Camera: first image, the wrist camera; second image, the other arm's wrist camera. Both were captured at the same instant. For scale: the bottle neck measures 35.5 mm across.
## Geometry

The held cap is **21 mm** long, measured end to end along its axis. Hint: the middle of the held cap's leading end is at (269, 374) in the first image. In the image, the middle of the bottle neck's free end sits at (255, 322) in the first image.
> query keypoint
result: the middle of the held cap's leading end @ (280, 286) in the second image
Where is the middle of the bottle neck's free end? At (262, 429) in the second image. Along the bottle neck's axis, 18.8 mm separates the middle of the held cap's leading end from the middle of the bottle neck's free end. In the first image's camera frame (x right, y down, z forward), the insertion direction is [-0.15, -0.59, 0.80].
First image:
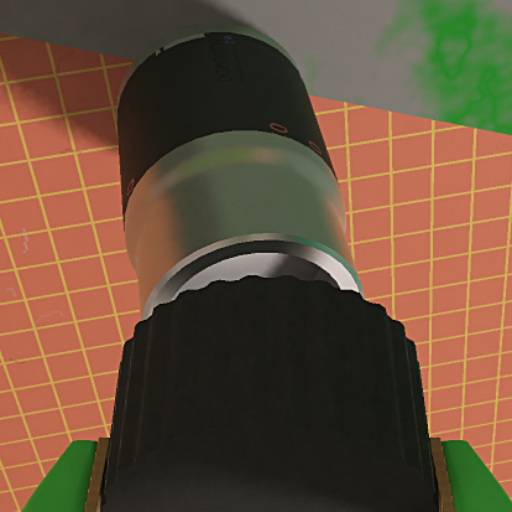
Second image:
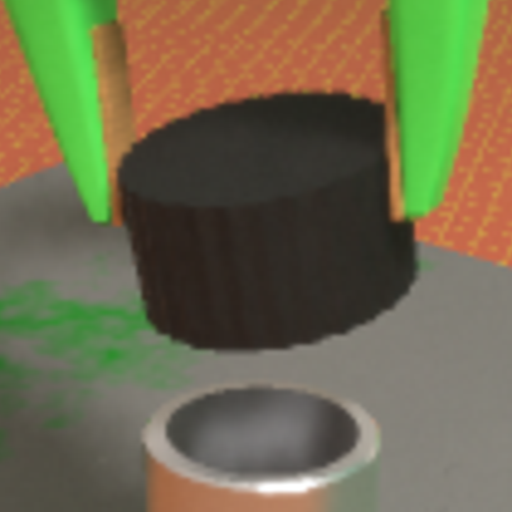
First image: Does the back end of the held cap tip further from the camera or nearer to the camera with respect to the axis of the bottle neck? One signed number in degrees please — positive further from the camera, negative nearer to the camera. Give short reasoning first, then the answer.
If it were straight, the held cap would be seen about 49° from end-on
It's seen about 54° from end-on
Its back end leans 54 - 49 = 5° further from the camera, so its leading end points nearer to the camera
=> 5

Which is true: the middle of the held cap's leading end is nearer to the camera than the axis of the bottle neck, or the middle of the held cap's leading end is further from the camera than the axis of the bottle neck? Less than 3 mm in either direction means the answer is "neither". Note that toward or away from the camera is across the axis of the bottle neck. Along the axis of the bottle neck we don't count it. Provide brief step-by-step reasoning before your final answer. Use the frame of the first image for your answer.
The first image: leading end at (269, 374), bottle neck at (255, 322)
The second image: leading end at (280, 286), bottle neck at (262, 429)
Let g be the gap along the axis, d the offset away from the first image's camera, and s the offset to the right in the first image
s ≈ 0.6 mm
In the first image it looks 7.3 mm out along the axis: 0.72 g + 0.69 d = 7.3
In the second image it looks 20.7 mm out along the axis: 0.89 g - 0.44 d - 0.08 s = 20.7
Solving: g = 18.8 mm, d = -9.1 mm
=> Nearer

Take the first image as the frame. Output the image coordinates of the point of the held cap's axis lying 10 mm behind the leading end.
(269, 438)

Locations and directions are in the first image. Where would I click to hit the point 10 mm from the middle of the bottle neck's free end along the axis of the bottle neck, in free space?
(264, 370)

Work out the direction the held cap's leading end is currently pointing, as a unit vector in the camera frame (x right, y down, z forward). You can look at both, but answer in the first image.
[0.00, -0.66, 0.75]

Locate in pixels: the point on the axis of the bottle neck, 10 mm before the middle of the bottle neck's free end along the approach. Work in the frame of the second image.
(264, 367)

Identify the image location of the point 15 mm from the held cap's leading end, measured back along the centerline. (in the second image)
(264, 189)

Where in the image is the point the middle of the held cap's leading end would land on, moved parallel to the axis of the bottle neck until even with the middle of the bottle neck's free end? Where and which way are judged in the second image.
(277, 404)

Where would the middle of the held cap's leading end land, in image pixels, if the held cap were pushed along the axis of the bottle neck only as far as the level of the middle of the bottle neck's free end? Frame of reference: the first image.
(250, 281)

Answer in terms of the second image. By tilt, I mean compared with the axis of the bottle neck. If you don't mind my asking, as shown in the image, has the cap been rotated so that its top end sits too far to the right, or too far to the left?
Its top end sits 10° too far to the left.

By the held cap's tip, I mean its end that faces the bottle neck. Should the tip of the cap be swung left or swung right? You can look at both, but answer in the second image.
It should be swung left.
